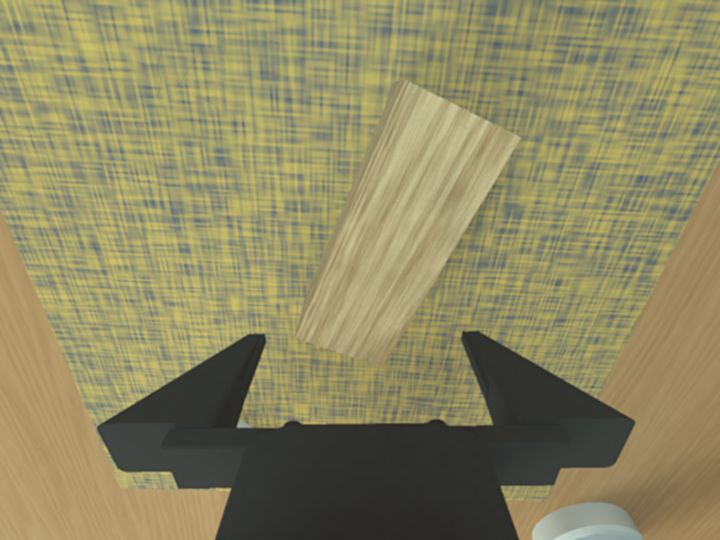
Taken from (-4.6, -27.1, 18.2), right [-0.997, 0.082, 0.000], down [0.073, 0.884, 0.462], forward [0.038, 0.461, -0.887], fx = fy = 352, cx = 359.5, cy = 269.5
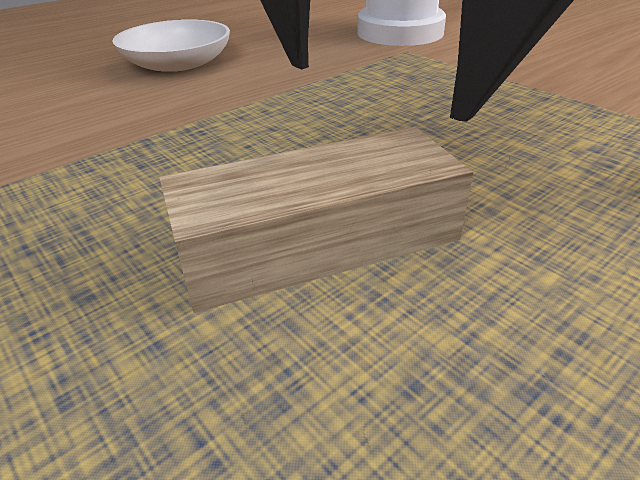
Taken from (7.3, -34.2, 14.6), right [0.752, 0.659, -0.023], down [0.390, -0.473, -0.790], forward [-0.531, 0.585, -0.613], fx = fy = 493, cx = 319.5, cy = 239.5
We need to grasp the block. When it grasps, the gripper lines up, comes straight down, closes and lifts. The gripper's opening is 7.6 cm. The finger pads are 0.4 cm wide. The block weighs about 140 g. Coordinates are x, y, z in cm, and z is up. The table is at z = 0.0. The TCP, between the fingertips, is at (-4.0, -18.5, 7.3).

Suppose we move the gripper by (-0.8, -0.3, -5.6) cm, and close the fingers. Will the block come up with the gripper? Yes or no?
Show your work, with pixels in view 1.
Open fingertips: (304, 265) and (449, 263)
Their height above the table: 1.7 cm
Way in: clear.
The fingers overlap it by 2.0 cm from their tips.
Width at the pads: 5.6 cm
Once gripped, the pads press on it about 25° from head-on.
Weight: about 140 g
Center of mass: (388, 236), 1.8 cm horizontally from the middle of where it's gripped
The pads can hold that.
Answer: Yes
